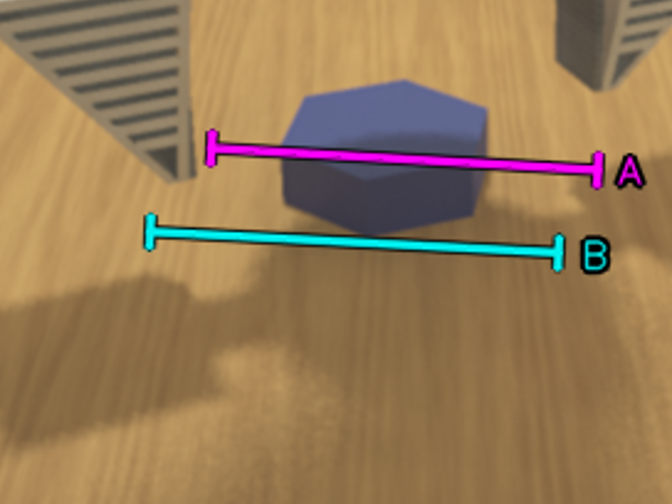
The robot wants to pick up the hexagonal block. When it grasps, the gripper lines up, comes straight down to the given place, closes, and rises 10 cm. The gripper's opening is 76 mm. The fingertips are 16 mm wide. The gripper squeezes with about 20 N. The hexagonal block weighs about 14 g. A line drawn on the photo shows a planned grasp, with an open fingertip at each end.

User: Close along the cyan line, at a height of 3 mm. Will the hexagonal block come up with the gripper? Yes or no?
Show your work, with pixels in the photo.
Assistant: Open fingertips: (150, 231) and (558, 252)
Way in: clear.
The fingers overlap it by 10 mm from their tips.
They meet a corner or a slope.
That's too steep for friction to hold.
Answer: No
